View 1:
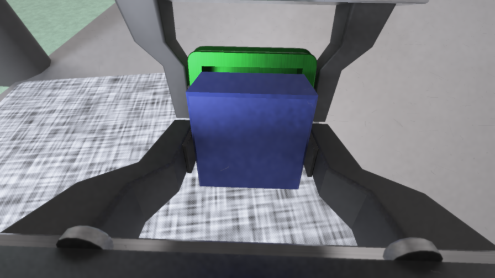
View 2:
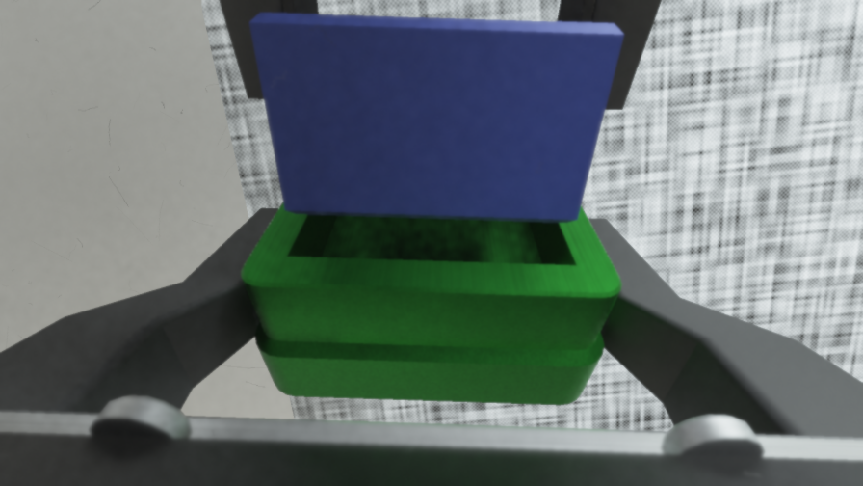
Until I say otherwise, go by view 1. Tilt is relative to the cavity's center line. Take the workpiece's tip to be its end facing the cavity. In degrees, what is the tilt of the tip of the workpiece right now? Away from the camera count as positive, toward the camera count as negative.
-9°
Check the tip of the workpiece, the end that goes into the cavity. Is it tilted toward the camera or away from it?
Toward the camera
